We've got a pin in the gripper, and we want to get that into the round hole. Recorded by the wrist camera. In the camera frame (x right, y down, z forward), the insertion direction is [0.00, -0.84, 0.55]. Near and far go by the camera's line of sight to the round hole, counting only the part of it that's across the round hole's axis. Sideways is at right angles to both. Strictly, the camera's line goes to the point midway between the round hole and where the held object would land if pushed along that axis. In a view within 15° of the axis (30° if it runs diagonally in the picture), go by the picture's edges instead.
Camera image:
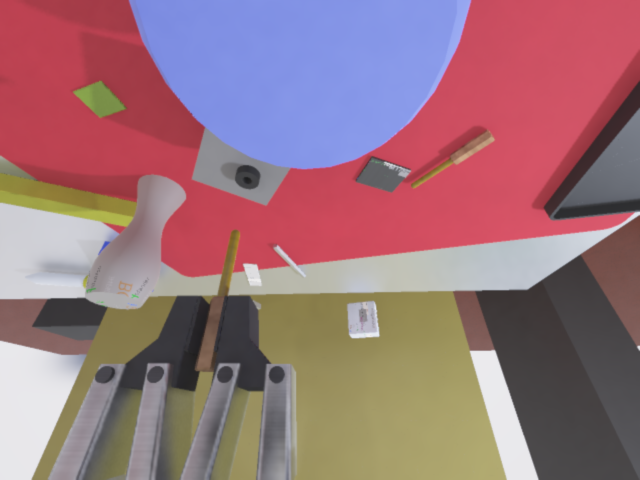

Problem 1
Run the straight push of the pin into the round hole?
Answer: Yes. It's lined up and straight, so guide it straight in.
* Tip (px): [236, 230]
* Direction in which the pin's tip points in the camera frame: [0.00, -0.84, 0.55]
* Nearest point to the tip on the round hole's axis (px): [236, 230]
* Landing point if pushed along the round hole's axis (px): [246, 180]
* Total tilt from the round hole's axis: 0 degrees
